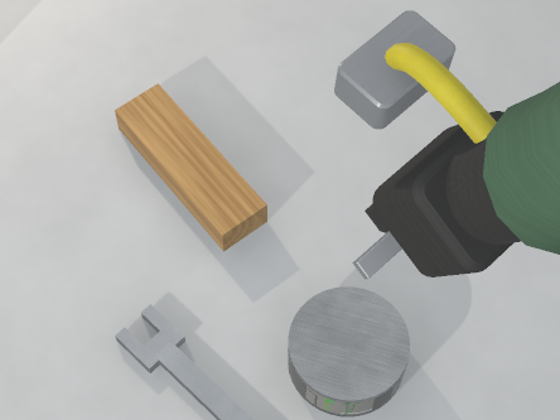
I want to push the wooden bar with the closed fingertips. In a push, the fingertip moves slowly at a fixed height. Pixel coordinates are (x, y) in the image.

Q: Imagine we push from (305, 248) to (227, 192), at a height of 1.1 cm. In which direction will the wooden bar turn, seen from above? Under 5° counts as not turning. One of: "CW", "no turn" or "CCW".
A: no turn
